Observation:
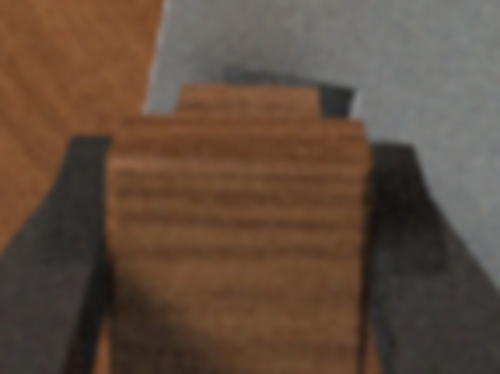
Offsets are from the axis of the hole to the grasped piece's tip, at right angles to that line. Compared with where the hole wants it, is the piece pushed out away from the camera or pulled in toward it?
Pulled in

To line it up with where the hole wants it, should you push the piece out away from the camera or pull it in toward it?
Push out

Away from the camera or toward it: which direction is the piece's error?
Toward the camera.

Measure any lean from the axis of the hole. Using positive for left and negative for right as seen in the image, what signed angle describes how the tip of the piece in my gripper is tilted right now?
-2°

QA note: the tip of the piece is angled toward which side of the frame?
Right

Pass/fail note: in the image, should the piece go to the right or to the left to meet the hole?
To the right

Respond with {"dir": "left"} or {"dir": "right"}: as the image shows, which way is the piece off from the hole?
{"dir": "left"}

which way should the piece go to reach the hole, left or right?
right

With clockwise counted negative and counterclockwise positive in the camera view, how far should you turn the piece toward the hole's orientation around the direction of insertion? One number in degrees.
-11°

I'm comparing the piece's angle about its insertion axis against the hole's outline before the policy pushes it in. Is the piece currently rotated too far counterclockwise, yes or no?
Yes.

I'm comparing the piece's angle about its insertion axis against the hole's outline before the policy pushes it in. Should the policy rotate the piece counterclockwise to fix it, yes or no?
No.
